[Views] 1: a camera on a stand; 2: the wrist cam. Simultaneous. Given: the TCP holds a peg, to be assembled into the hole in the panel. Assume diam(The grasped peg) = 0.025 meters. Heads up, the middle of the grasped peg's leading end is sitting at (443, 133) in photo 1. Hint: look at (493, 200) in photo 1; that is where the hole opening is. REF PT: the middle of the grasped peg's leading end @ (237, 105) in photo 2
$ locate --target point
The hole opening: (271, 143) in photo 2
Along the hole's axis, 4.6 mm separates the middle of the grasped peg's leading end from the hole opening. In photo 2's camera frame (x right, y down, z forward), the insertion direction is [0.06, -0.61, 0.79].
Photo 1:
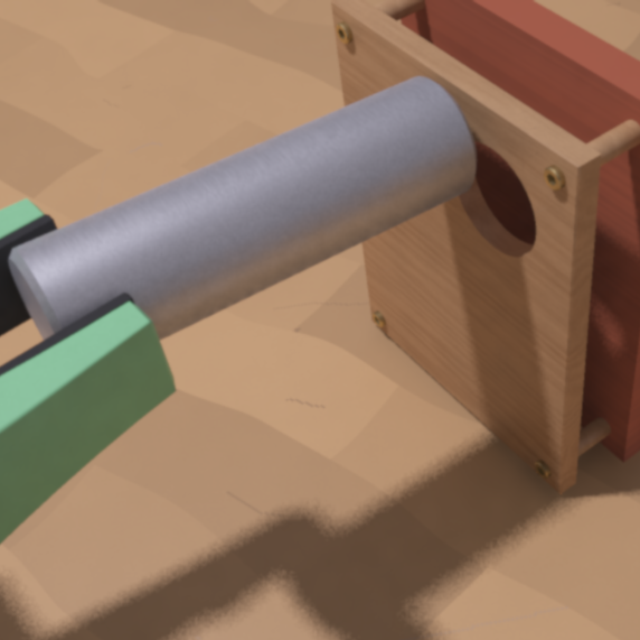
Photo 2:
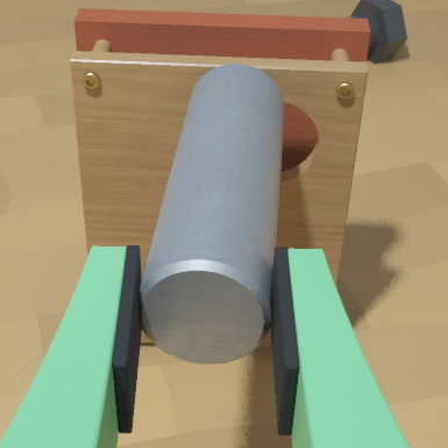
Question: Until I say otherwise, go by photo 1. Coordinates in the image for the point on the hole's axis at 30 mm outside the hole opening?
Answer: (377, 267)

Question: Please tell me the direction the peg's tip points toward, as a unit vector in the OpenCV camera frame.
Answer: [0.82, -0.43, 0.38]

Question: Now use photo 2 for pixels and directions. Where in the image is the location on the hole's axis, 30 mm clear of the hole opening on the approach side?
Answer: (272, 205)

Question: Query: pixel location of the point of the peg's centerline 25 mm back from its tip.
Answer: (229, 153)

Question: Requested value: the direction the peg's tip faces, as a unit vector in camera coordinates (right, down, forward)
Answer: [0.10, -0.59, 0.80]

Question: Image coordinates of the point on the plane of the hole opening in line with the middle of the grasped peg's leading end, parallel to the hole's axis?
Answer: (237, 97)

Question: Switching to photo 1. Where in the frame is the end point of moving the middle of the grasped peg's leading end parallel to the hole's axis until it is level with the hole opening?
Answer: (460, 124)

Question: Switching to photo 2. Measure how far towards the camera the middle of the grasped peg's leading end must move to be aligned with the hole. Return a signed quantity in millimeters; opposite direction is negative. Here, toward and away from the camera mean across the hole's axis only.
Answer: -14

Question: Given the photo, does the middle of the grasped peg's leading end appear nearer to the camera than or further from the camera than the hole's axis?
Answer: nearer

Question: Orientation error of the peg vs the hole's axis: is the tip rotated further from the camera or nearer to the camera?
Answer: further

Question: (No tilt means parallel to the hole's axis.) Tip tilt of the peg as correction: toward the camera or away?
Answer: As correction, the tip should be tilted 2° toward the camera.

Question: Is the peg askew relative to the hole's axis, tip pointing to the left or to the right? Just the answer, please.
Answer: right

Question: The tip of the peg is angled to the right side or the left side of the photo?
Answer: It is angled to the right side.

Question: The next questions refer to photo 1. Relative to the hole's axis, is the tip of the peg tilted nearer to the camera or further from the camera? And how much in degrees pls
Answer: 1° nearer

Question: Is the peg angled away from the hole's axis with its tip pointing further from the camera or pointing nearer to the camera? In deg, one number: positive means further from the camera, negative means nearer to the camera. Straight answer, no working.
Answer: -1

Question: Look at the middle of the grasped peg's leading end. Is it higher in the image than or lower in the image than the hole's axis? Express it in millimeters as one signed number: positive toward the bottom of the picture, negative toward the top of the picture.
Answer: -17

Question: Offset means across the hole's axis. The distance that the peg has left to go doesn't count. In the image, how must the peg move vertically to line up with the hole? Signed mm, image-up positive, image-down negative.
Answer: -17 mm
